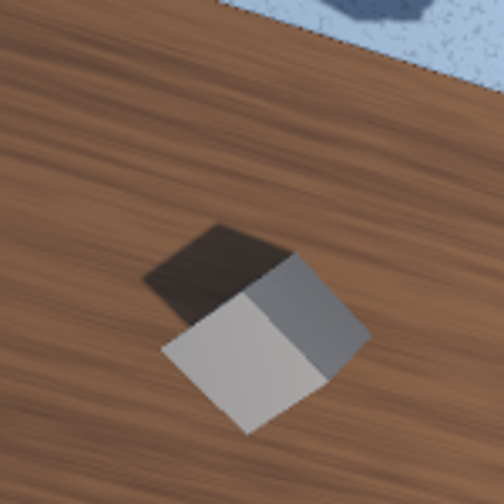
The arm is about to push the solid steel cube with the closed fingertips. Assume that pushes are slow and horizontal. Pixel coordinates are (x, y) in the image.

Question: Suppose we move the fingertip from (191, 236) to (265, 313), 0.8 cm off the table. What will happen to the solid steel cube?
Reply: It slides along with almost no turn.
